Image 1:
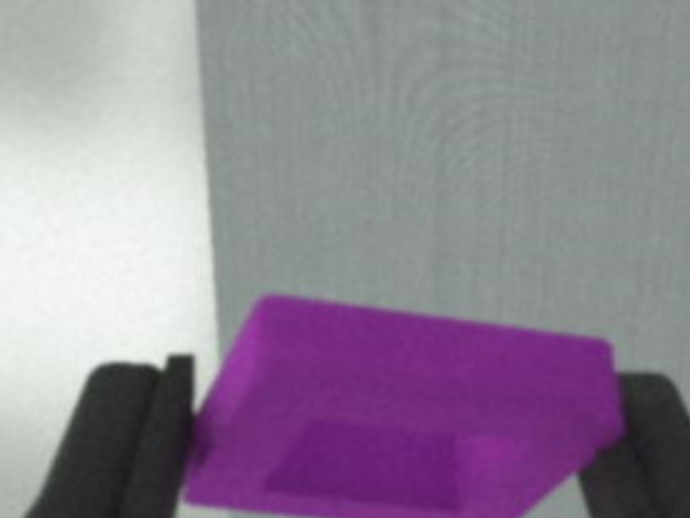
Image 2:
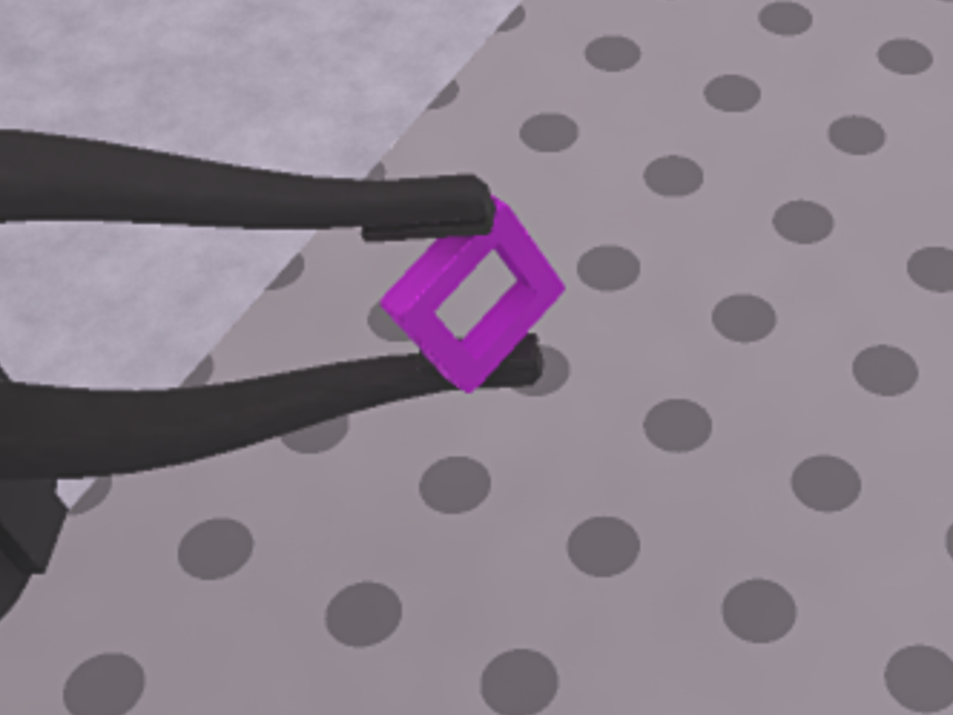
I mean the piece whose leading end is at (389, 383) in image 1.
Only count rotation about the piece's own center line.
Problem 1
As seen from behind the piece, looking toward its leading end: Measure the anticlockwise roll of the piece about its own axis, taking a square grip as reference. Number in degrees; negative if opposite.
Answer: -15
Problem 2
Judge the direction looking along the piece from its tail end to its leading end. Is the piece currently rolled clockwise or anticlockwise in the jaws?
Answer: Clockwise
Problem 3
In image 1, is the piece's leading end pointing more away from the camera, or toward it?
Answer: Away
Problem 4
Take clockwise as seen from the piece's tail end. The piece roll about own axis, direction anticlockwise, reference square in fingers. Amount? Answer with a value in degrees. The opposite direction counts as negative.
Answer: -15
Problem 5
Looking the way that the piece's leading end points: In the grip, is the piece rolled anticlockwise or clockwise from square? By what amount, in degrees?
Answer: Clockwise, 15°
